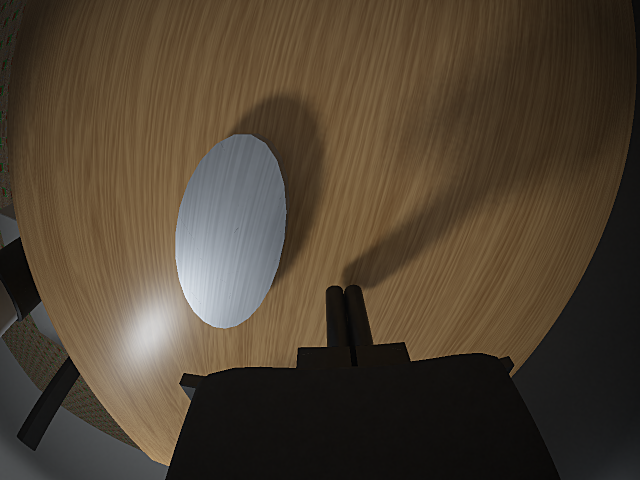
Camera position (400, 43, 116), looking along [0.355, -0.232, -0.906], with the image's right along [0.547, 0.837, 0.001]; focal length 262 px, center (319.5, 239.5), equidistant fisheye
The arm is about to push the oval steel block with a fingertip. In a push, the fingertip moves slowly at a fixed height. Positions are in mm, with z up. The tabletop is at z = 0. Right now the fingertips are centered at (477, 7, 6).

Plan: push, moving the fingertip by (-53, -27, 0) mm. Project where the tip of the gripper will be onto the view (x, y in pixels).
(238, 246)

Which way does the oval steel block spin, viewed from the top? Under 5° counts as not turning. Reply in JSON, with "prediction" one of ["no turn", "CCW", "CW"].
{"prediction": "no turn"}
